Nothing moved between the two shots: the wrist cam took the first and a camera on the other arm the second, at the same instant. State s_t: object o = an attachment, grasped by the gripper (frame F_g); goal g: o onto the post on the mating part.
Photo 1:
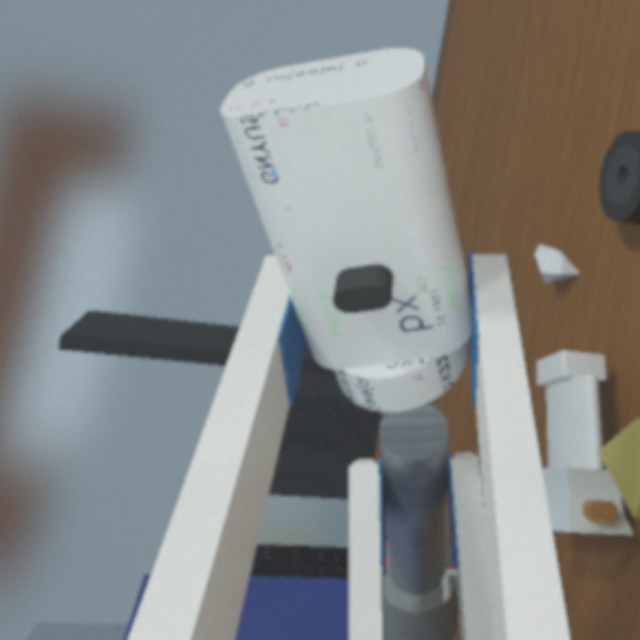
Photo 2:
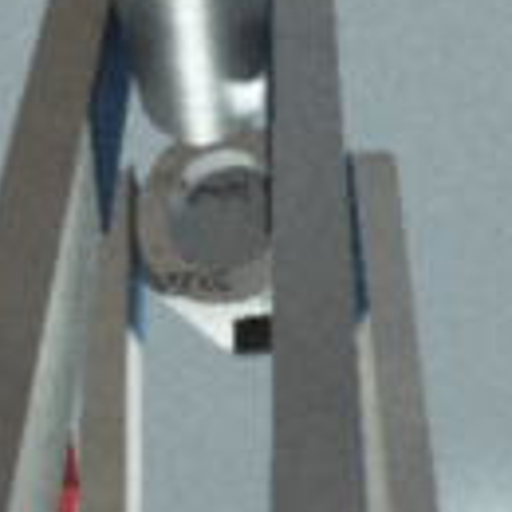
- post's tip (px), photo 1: (413, 429)
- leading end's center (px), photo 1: (402, 358)
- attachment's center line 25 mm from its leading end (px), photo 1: (372, 252)
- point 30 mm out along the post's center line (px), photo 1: (411, 327)
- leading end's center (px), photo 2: (223, 209)
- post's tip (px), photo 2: (201, 80)
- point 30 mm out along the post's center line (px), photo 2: (210, 160)
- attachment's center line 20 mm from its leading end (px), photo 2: (250, 244)
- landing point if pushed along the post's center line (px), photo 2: (217, 139)
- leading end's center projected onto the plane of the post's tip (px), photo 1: (405, 457)

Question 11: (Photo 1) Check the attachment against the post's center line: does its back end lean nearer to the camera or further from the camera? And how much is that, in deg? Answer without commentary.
1 deg further

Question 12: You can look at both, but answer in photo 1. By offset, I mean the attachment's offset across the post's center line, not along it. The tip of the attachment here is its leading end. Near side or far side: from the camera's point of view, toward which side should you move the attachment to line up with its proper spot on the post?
Far side

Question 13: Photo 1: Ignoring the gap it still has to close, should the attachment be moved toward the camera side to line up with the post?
No

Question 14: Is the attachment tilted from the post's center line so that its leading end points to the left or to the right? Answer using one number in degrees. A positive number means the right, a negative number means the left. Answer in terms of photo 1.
10

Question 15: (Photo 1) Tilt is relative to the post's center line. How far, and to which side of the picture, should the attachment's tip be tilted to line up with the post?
10° to the left

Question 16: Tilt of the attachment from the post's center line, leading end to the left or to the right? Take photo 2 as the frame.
left

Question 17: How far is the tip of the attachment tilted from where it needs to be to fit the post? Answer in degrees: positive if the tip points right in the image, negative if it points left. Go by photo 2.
-10°
